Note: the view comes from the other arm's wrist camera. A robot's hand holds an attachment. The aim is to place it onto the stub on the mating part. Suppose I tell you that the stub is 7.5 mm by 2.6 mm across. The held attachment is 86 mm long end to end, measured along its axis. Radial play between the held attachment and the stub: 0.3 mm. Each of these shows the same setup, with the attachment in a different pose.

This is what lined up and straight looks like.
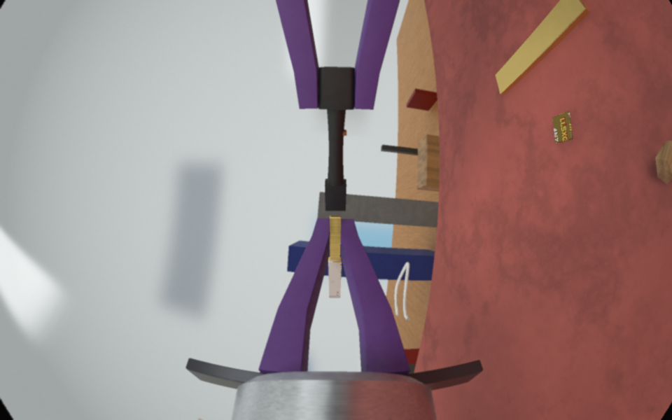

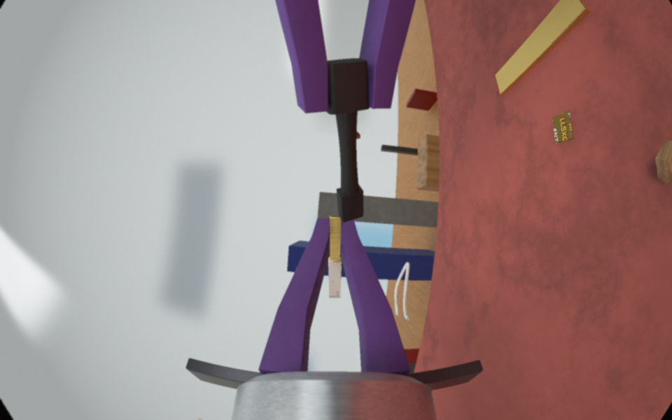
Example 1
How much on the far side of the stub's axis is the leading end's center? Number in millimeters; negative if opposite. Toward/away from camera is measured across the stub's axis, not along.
-14.0
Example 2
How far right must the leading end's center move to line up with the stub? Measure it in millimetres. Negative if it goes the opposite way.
-9.6
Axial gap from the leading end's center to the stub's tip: 12.4 mm

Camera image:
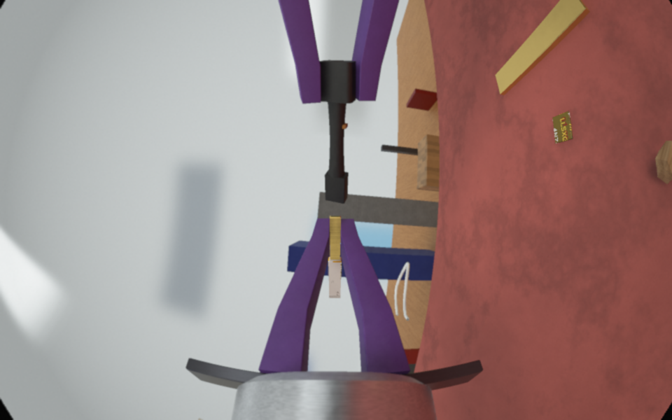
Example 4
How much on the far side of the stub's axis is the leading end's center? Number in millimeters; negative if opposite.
5.2
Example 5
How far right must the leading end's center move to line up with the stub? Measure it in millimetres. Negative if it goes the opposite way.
-0.6
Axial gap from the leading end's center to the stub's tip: 10.7 mm

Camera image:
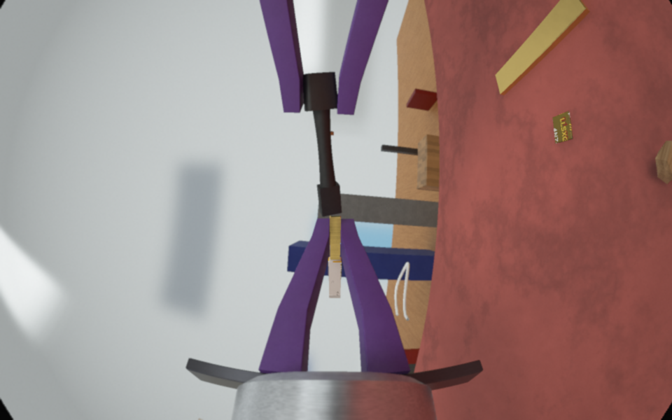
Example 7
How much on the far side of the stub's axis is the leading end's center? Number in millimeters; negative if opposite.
-1.9
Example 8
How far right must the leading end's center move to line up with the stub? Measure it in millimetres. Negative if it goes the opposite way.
3.1
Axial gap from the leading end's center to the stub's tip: 4.8 mm

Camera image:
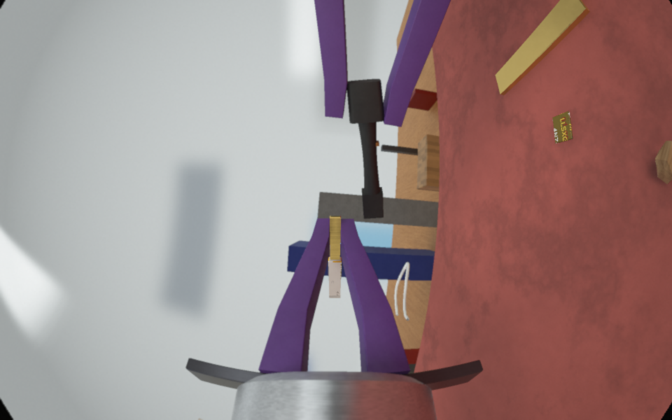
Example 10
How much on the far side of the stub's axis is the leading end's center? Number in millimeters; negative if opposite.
2.6
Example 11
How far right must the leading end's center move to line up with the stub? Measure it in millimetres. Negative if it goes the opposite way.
-25.2
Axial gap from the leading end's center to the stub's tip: 1.6 mm

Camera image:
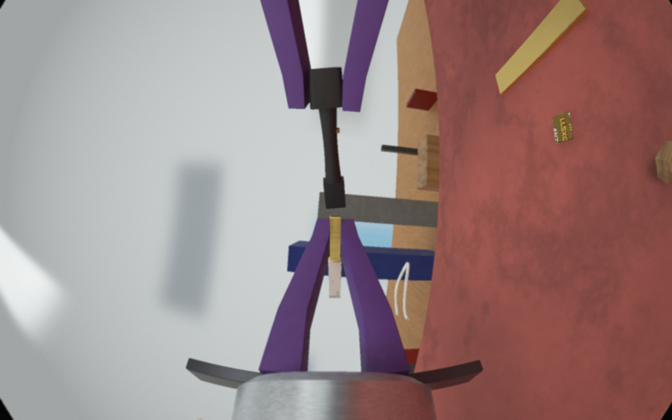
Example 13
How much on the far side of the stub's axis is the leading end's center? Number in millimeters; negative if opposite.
3.3
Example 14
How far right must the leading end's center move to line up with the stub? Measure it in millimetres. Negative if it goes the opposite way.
0.0
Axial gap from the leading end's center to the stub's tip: 7.0 mm
